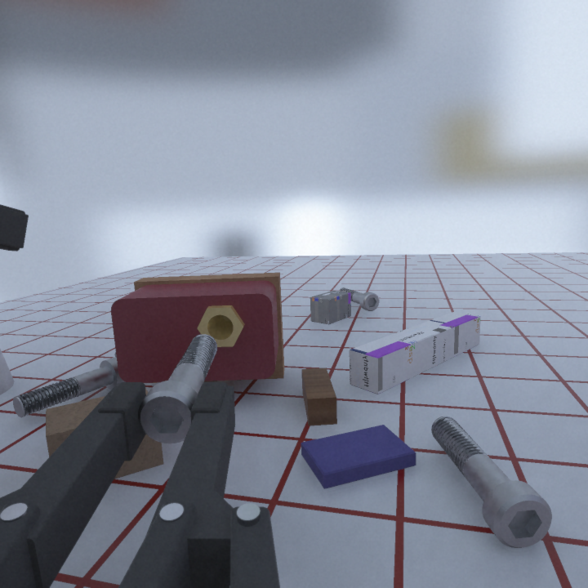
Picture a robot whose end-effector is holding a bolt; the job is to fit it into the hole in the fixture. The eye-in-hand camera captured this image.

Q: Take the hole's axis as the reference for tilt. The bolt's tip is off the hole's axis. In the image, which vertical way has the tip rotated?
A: Up
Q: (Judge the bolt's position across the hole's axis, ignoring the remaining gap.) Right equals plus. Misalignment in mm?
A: -1.4 mm
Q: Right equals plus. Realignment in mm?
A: 1.4 mm
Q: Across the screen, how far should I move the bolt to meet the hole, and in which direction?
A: 1.4 mm to the right
